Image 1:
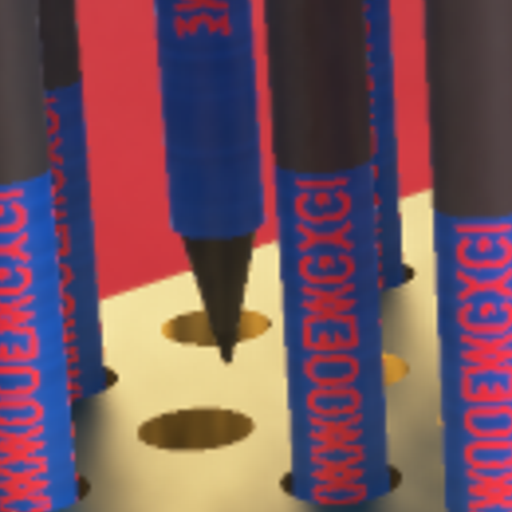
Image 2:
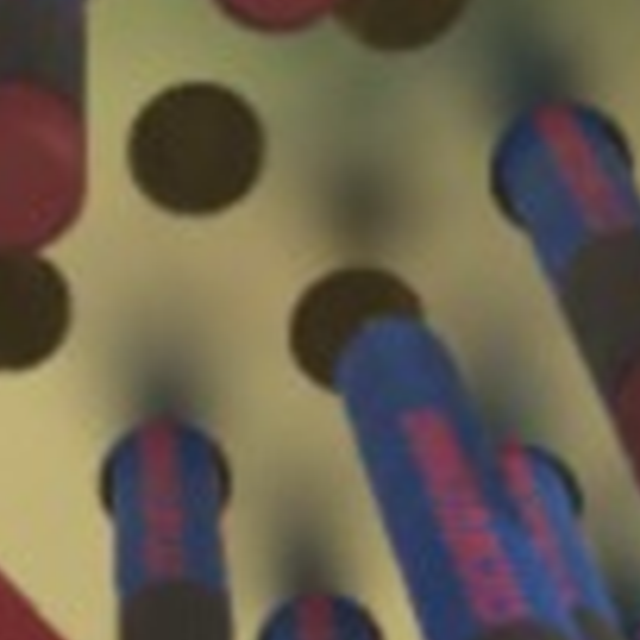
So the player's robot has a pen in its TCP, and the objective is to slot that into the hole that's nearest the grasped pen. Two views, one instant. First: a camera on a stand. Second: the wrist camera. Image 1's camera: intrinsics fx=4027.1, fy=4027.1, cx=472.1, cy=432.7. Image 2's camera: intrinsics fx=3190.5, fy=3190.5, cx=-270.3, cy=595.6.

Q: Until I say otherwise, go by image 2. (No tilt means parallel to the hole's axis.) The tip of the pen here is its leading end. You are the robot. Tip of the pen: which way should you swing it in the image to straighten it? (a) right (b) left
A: a

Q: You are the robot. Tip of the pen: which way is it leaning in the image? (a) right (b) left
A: b

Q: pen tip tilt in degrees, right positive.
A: -2

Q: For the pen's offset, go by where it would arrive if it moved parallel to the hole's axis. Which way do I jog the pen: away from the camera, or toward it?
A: away

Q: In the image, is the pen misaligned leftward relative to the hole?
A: No

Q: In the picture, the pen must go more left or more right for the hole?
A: More left

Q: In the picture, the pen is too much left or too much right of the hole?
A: Too much right
